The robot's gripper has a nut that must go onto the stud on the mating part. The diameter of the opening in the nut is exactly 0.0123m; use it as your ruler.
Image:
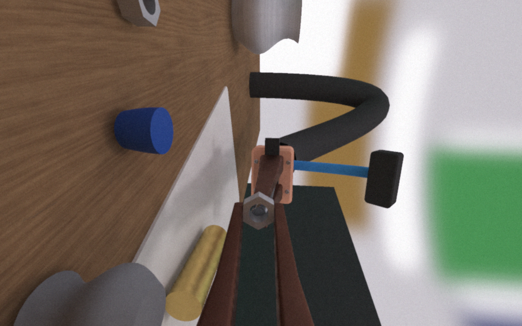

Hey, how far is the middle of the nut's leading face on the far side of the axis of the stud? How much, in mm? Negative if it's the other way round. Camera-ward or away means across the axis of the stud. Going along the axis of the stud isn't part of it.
-6
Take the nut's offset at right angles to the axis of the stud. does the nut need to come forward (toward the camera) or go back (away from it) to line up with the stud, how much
back, 6 mm
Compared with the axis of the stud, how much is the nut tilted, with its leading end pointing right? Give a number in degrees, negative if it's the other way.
-7
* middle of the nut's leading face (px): (258, 207)
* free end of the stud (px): (258, 215)
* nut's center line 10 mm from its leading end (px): (258, 213)
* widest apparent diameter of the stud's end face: 17 px
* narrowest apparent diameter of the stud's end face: 16 px
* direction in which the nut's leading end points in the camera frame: [0.00, -0.18, 0.98]
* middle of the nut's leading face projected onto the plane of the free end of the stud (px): (259, 206)
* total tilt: 7°
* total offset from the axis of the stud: 7 mm
